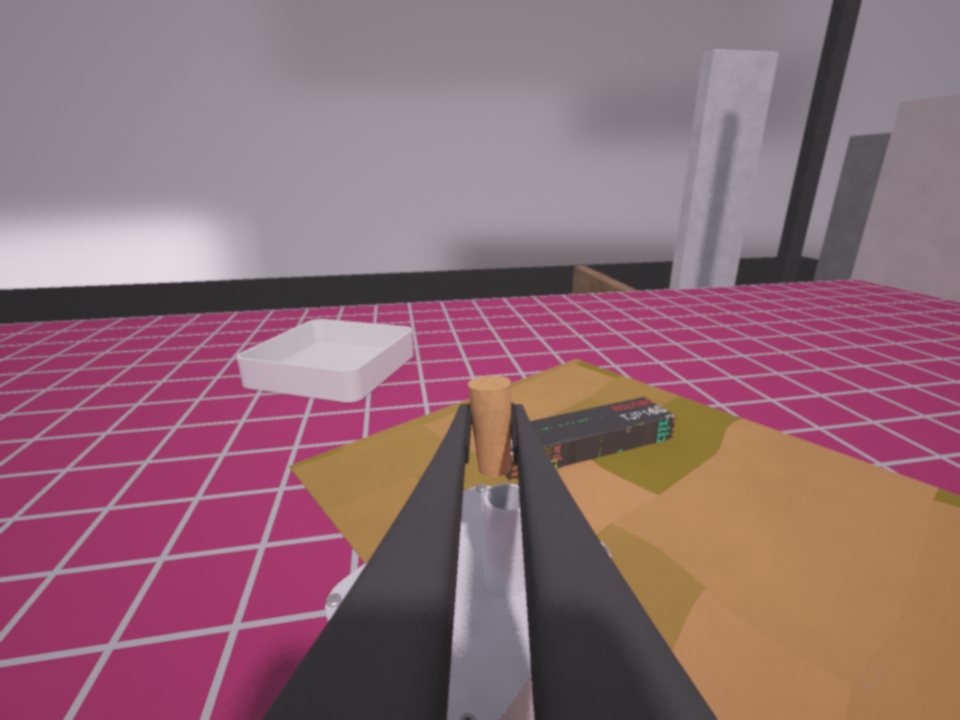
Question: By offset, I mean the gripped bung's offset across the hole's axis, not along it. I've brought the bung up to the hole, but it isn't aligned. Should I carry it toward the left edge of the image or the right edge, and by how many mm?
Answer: The right edge, 4.0 mm
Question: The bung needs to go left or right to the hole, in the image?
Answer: Right
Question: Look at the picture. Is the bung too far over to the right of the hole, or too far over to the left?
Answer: left
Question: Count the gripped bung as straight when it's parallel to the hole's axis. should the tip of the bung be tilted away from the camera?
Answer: yes
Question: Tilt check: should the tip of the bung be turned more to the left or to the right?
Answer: left
